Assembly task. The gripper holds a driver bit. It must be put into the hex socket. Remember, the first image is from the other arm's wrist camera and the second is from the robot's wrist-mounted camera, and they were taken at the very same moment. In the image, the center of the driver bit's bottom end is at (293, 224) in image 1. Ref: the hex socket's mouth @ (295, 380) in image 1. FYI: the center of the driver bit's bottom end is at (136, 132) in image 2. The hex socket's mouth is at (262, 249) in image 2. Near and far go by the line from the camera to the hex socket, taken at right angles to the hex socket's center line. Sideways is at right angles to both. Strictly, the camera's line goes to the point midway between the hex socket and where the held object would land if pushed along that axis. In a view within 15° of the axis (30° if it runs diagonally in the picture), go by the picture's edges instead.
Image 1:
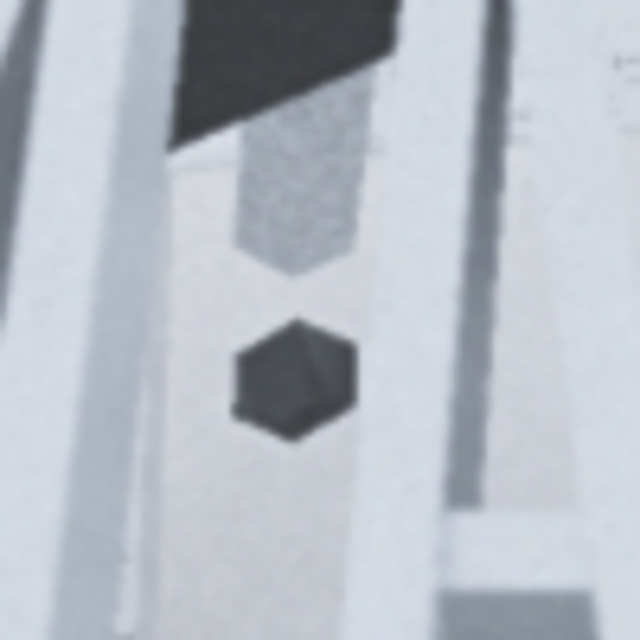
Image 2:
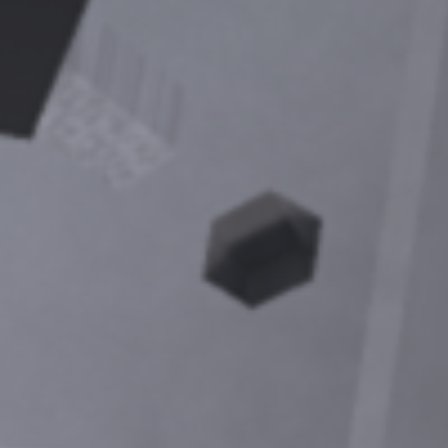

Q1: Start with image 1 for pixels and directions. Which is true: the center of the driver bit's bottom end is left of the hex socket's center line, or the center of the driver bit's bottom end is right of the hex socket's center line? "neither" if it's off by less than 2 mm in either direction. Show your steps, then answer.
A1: Bottom at (293, 224), hex socket at (295, 380)
Gap along the axis ≈ 16.5 mm
Pushed straight in, it lands at (350, 377)
Its miss has a component of 52.9 px right
Scale that way ≈ 18.4 px/mm
Offset = 52.9 / 18.4 = 2.9 mm
Final answer: right
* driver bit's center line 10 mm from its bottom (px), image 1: (304, 119)
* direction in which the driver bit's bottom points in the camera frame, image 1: [-0.17, 0.57, 0.80]
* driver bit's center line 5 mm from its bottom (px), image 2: (88, 95)
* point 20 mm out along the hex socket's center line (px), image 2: (171, 104)
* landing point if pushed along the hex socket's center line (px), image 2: (213, 247)

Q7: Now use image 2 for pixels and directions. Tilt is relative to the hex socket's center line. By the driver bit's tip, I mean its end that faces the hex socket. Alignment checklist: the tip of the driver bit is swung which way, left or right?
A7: right
